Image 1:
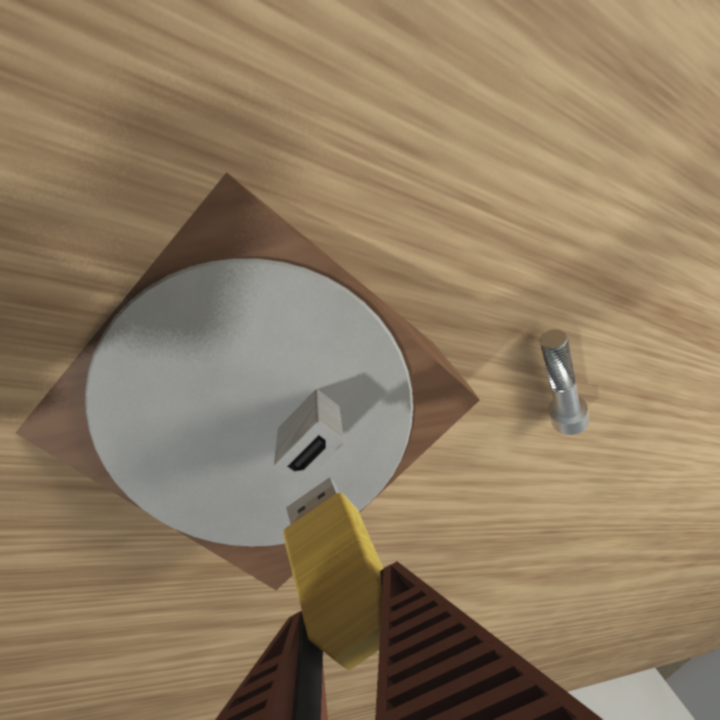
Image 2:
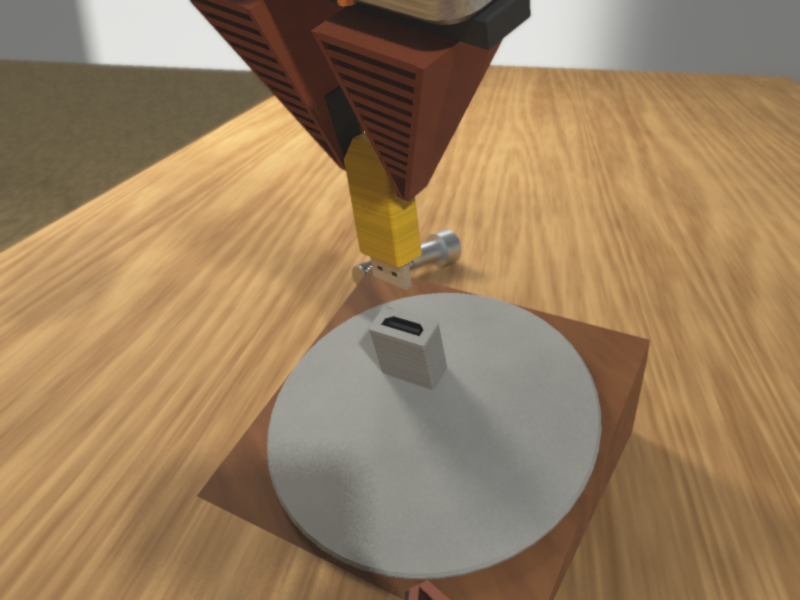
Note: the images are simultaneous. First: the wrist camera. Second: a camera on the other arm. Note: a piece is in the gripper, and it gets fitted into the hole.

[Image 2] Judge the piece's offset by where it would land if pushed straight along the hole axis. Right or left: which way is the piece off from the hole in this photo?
It's off to the right.

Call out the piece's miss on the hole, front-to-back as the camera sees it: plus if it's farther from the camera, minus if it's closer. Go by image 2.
+0.9 mm

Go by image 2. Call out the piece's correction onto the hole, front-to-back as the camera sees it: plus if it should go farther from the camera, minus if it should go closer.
-0.9 mm

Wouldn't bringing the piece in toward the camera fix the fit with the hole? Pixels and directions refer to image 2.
Yes

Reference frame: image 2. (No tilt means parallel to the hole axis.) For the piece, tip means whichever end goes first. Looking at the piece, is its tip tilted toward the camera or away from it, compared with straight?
toward

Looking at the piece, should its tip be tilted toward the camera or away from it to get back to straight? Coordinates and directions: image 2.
away

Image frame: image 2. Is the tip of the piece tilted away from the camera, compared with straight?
No

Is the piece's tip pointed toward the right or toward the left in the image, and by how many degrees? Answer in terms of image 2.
Toward the left, 4.9°

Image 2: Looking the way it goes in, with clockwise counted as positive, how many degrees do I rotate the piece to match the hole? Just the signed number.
-15.0
